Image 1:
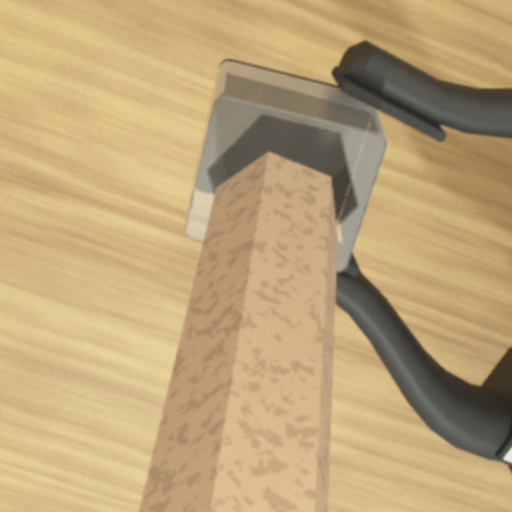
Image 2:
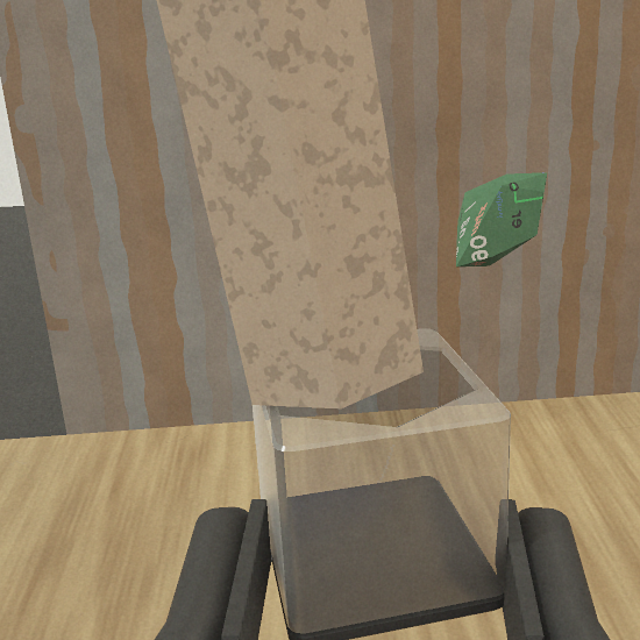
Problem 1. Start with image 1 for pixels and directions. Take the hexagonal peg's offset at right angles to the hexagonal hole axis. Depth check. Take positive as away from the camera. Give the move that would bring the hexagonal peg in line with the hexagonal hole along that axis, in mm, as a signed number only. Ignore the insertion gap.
-3.6

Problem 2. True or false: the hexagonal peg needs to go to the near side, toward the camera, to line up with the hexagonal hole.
True

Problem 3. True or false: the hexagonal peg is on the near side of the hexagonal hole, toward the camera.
False

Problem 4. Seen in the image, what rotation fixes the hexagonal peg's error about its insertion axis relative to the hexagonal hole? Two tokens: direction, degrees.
anticlockwise 8

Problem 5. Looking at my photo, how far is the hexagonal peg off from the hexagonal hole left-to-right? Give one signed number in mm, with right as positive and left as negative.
-1.1 mm

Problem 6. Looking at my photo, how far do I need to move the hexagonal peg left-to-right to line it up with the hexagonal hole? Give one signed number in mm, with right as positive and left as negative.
+1.1 mm

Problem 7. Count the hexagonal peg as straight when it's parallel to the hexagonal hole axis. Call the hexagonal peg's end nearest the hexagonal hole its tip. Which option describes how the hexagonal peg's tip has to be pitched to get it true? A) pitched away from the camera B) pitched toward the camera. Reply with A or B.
A

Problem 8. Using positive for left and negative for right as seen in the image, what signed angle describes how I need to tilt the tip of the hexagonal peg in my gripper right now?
4°

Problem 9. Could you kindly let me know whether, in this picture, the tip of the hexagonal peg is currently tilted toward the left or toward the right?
The tip is tilted toward the right.

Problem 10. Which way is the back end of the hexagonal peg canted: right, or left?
It's canted left.
